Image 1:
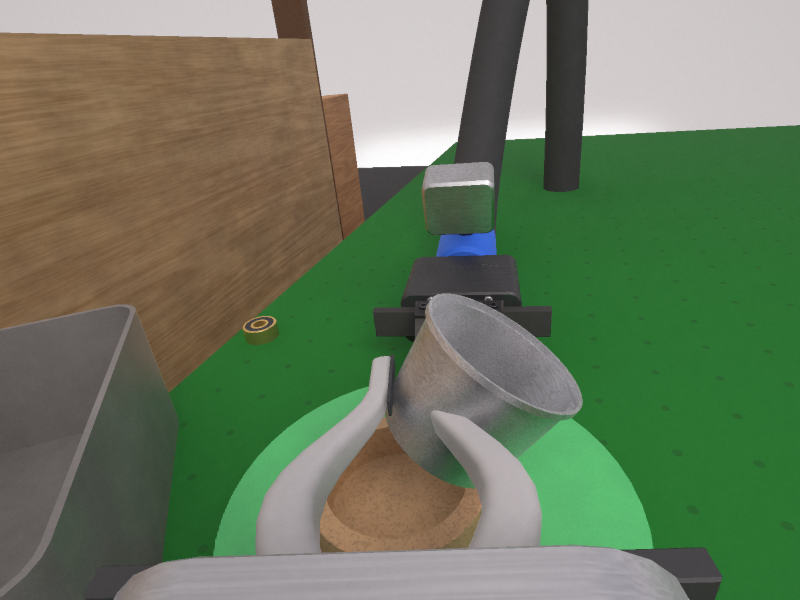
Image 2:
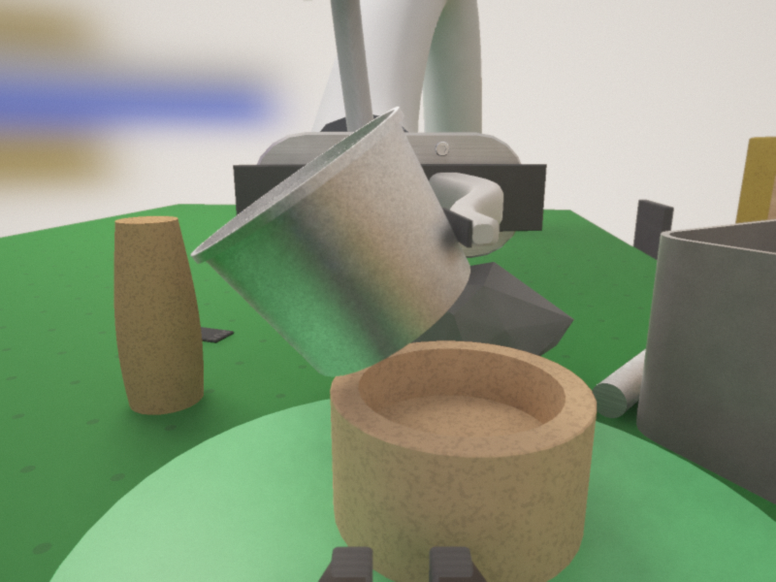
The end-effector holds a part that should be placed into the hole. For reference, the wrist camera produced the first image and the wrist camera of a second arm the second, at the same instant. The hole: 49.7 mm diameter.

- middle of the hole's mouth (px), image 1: (395, 474)
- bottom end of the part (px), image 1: (441, 431)
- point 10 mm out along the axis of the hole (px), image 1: (392, 453)
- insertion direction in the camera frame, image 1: [0.09, 0.89, 0.45]
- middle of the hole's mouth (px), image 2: (459, 384)
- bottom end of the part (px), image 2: (390, 311)
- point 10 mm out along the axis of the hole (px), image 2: (461, 346)
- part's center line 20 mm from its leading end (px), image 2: (340, 243)
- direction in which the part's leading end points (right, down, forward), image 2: [0.55, 0.77, 0.31]
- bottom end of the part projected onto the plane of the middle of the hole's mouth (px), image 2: (389, 387)
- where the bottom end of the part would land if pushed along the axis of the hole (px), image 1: (445, 473)
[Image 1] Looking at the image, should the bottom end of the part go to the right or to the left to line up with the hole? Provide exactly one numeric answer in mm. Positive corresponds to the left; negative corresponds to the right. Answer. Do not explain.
17
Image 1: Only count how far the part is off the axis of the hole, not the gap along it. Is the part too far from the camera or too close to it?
Too close to the camera, by 2 mm.
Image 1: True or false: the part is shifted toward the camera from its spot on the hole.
True
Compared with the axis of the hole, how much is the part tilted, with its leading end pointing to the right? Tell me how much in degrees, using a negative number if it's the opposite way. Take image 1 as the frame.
-34.2
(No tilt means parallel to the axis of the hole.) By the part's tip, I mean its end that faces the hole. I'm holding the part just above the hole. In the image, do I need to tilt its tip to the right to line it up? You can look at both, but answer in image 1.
Yes
